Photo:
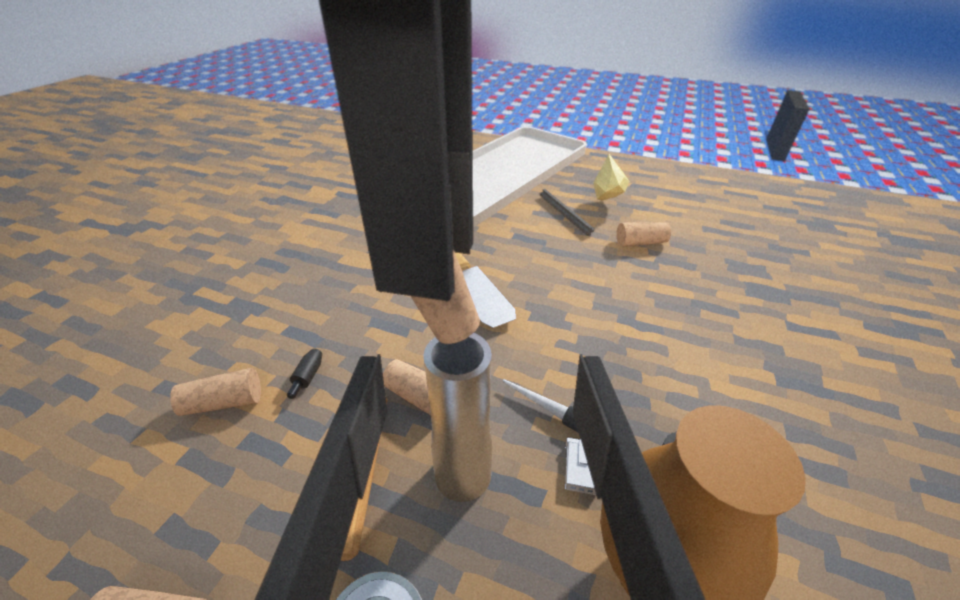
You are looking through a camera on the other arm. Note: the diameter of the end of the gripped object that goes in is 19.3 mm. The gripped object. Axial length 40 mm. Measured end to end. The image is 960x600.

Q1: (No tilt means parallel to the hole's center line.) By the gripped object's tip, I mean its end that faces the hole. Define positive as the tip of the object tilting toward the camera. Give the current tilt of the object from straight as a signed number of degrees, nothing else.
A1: 7

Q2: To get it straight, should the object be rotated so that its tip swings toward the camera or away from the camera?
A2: Away from the camera

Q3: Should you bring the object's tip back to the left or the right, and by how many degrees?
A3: The left, 19°

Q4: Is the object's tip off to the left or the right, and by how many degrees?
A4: The right, 19°

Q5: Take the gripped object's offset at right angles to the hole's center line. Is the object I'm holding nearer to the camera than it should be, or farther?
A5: It's farther than it should be.

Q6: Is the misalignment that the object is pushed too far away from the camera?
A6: Yes

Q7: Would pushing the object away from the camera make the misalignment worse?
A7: Yes
